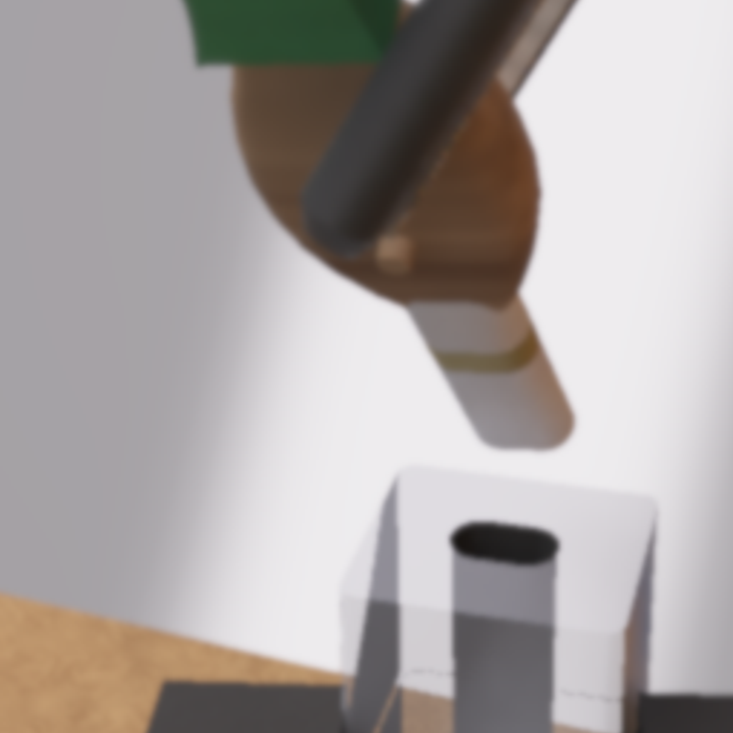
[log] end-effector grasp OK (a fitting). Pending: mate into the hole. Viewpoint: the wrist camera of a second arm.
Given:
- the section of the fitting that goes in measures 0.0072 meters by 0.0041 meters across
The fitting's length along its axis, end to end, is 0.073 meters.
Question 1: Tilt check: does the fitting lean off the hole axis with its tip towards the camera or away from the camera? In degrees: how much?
32° away
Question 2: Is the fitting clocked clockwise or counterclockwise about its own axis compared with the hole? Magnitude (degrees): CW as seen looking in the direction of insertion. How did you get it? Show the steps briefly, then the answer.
Across its tip, its midline runs from (476, 423) to (576, 427)
Matched to the hole, that would run from (476, 423) to (576, 427)
So it's rolled about 0°
Answer: 0°
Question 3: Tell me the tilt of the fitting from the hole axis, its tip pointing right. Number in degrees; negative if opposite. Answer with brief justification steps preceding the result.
Tip at (526, 425)
30 mm back along its center line: (401, 179)
If it were straight, that would be at (532, 5)
The difference has a component of 122.4 px left
At about 17.18 px/mm, that's 122.4 / 17.18 = 7.1 mm
Its tail end leans asin(7.1 / 30) = 14° that way, so its tip points right
Answer: 14
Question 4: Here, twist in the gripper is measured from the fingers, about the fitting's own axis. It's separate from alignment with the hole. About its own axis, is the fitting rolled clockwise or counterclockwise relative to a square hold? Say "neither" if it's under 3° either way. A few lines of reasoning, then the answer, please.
Across its tip, its midline runs from (476, 423) to (576, 427)
Square in the fingers, that would run from (475, 427) to (577, 423)
So it's rolled about 5° clockwise
Answer: clockwise
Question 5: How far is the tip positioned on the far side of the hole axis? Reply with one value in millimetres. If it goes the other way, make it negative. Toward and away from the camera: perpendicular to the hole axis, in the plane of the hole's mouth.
-0.2
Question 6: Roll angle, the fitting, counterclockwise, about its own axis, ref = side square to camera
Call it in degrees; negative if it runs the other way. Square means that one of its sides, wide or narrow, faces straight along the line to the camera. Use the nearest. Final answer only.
-33
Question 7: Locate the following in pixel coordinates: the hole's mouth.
(504, 542)
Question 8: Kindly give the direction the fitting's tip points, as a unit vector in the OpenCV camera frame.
[0.22, 0.57, 0.79]
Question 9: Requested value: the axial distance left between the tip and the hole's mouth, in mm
9.7
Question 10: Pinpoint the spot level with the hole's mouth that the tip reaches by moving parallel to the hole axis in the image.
(524, 544)
